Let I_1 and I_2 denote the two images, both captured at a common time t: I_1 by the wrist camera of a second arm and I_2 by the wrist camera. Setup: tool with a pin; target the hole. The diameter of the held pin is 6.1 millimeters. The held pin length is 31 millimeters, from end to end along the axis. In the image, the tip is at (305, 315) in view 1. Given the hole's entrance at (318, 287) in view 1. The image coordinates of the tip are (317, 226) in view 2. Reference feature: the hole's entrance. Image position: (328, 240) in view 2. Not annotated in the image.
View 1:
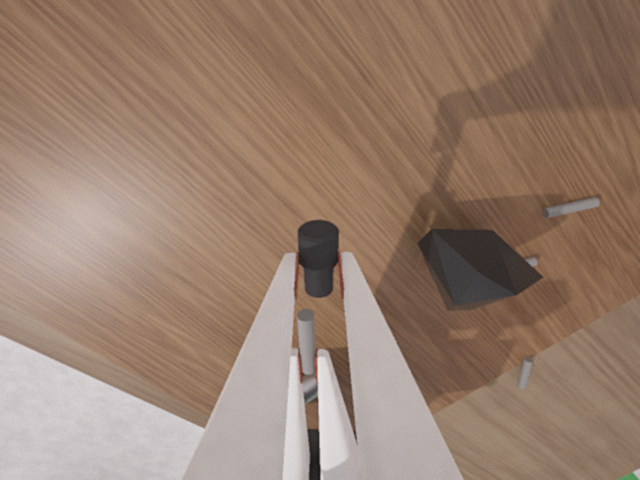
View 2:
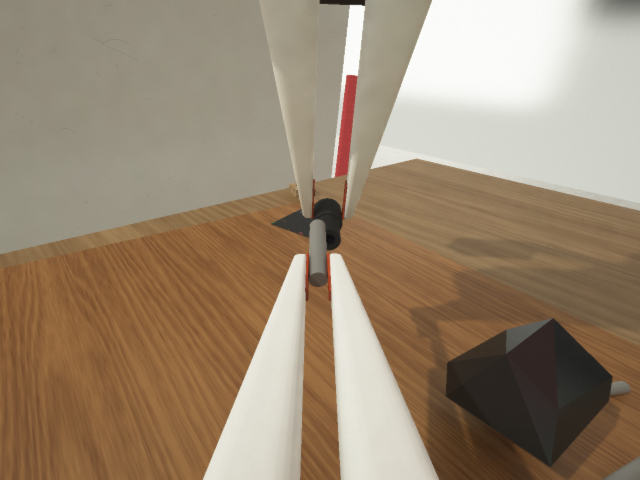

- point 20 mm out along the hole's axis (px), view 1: (319, 324)
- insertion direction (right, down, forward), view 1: [-0.01, -0.83, -0.56]
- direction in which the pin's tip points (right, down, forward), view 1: [-0.02, -0.83, -0.55]
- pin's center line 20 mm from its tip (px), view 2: (318, 258)
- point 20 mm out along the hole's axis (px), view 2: (329, 272)
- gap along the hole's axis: 4.0 mm
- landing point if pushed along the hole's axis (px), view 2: (317, 220)
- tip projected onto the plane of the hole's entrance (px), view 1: (305, 307)
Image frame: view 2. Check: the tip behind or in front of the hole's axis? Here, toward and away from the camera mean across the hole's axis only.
in front
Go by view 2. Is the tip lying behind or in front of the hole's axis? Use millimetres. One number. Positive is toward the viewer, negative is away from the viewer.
10.0
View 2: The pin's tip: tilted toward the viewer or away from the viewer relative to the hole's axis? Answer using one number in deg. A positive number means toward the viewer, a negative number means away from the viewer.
0
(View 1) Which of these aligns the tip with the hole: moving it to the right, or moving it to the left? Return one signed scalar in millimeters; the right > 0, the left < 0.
5.1
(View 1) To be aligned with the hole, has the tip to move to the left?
no
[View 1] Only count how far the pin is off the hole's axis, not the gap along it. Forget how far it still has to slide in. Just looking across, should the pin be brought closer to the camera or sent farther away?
farther away
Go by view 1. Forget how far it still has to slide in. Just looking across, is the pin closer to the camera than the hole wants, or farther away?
closer
